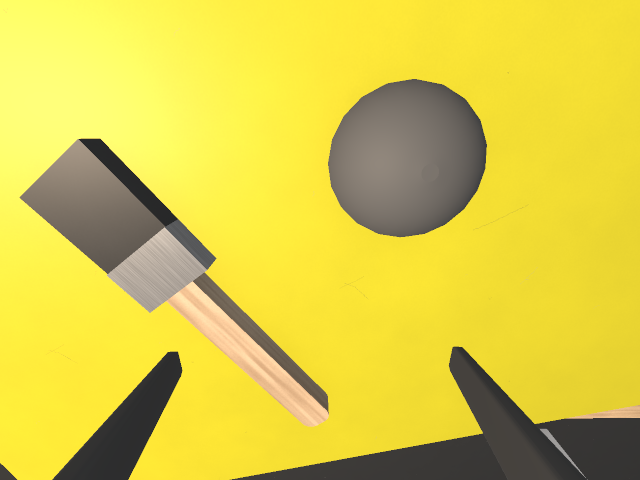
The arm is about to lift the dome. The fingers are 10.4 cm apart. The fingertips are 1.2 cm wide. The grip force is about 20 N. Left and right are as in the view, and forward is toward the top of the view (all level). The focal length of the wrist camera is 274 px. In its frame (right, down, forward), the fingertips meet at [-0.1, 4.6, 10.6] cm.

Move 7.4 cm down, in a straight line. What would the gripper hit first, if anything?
The paintbrush

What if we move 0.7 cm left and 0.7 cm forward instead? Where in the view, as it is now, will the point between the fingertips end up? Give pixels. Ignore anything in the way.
[297, 344]
